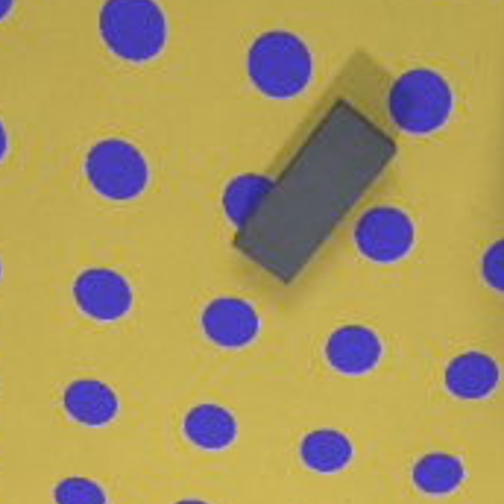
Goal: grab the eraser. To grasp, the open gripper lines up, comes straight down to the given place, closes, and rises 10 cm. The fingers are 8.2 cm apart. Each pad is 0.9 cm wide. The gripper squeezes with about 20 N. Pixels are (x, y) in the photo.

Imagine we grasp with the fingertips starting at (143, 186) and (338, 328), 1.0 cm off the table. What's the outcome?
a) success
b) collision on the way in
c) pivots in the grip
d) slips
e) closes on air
d
